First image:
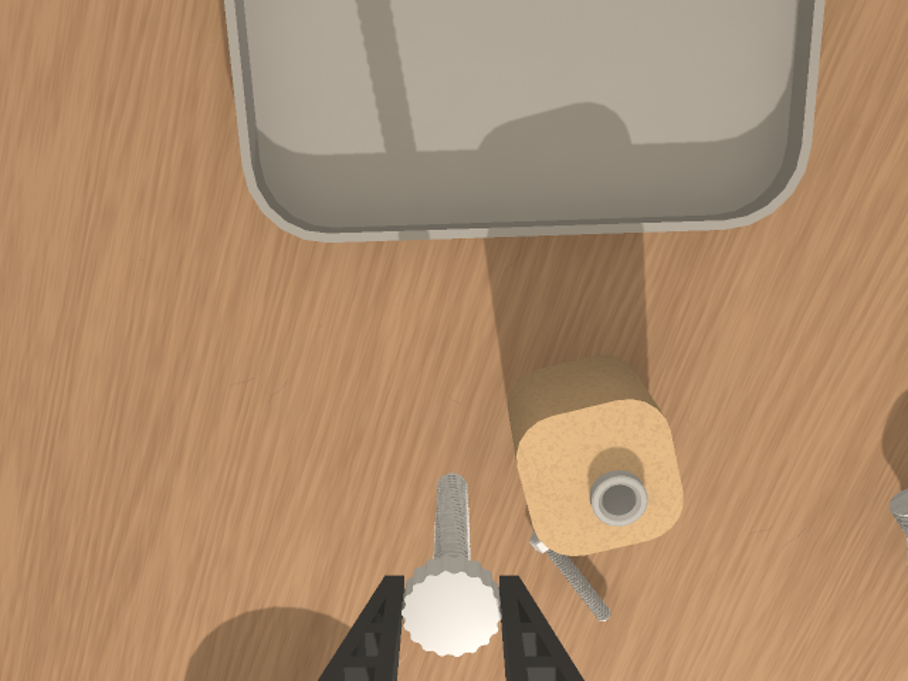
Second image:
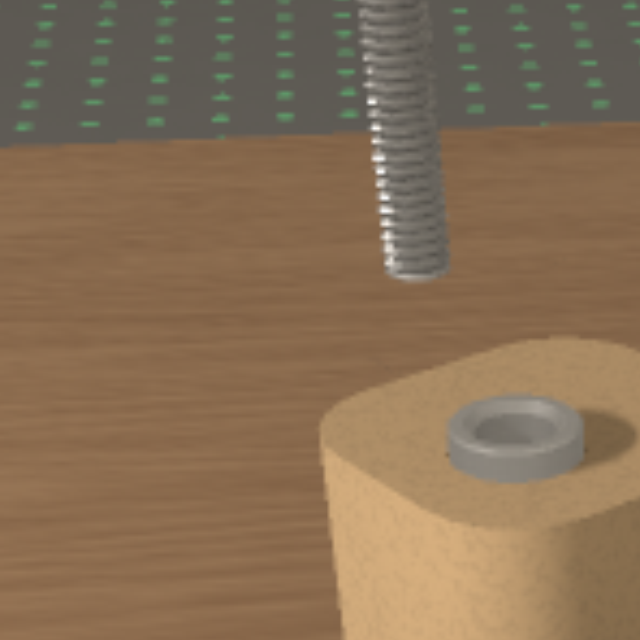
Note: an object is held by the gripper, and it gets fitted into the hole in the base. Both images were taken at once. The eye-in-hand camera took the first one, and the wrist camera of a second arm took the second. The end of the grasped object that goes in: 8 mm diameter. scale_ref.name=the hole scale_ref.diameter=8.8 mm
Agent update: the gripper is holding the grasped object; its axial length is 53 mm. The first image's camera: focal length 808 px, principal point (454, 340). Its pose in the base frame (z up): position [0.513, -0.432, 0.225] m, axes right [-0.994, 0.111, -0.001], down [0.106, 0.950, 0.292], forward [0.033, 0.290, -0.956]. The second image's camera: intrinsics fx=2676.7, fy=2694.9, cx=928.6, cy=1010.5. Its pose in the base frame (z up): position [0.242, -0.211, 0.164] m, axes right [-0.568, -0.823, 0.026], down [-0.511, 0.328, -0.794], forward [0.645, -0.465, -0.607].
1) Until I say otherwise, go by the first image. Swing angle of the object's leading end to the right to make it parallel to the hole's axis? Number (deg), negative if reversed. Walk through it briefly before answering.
Leading end at (452, 486)
50 mm back along its center line: (451, 605)
If it were straight, that would be at (451, 605)
The difference has a component of 0.0 px to the right
At about 5.11 px/mm, that's 0.0 / 5.11 = 0.0 mm
Its back end leans asin(0.0 / 50) = 0° that way
=> 0
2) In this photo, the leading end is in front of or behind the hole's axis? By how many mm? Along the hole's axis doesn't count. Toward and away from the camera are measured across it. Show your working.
The first image: leading end at (452, 486), hole at (620, 502)
The second image: leading end at (418, 269), hole at (514, 421)
Let g be the gap along the axis, d the offset away from the first image's camera, and s the offset to the right in the first image
s ≈ -40.9 mm
In the first image it looks -18.0 mm out along the axis: 0.5 g + 0.85 d + 0.16 s = -18.0
In the second image it looks 17.8 mm out along the axis: 0.91 g - 0.22 d - 0.36 s = 17.8
Solving: g = 0.1 mm, d = -13.5 mm
=> 13.5 mm in front
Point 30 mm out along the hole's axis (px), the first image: (646, 568)
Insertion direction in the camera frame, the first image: [0.00, -0.29, 0.96]
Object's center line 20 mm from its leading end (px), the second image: (402, 98)
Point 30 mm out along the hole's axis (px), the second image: (494, 139)
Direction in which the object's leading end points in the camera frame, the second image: [-0.03, 0.79, 0.61]
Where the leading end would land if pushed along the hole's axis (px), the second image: (418, 270)
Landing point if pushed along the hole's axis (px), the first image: (452, 486)
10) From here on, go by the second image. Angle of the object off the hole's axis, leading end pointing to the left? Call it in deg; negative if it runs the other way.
0
